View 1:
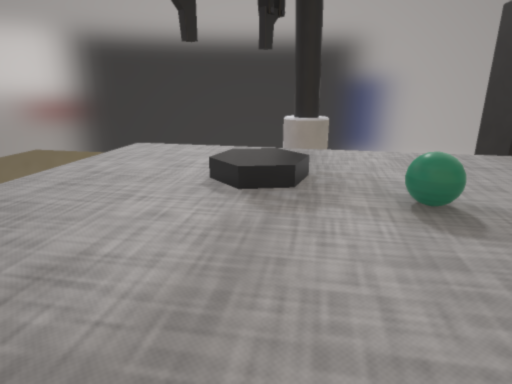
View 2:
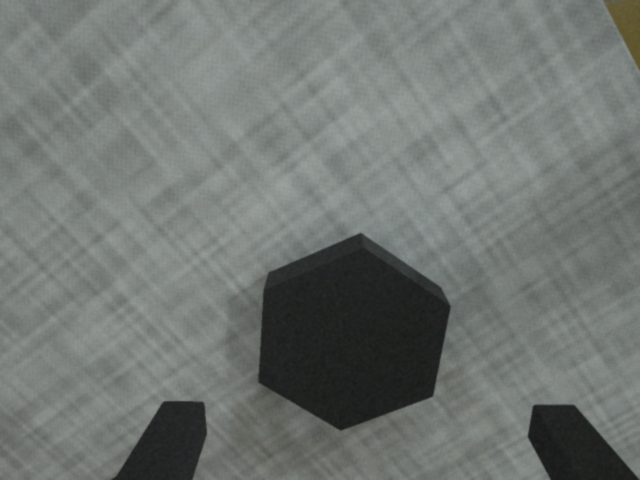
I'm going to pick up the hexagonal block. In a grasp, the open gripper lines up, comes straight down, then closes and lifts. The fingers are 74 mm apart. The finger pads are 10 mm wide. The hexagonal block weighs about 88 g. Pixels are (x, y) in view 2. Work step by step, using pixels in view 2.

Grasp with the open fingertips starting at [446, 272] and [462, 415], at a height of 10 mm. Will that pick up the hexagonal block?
Way in: clear.
The fingers overlap it by 9 mm from their tips.
They only catch its edge, so the first finger pushes it aside.
Answer: No.
